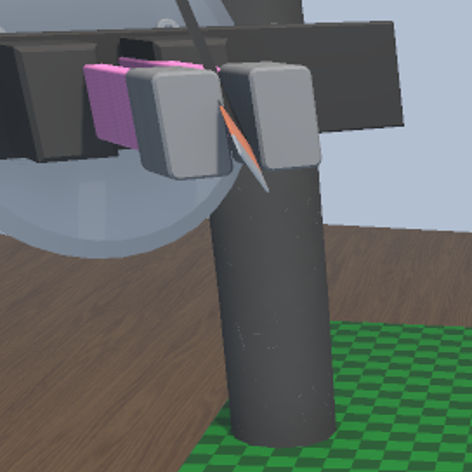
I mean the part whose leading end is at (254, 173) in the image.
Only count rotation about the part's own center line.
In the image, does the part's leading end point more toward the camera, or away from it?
Toward
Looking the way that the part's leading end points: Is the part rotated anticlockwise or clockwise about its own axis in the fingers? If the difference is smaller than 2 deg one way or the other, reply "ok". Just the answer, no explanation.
Clockwise
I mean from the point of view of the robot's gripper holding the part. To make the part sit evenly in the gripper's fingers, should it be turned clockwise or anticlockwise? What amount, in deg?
32 deg anticlockwise
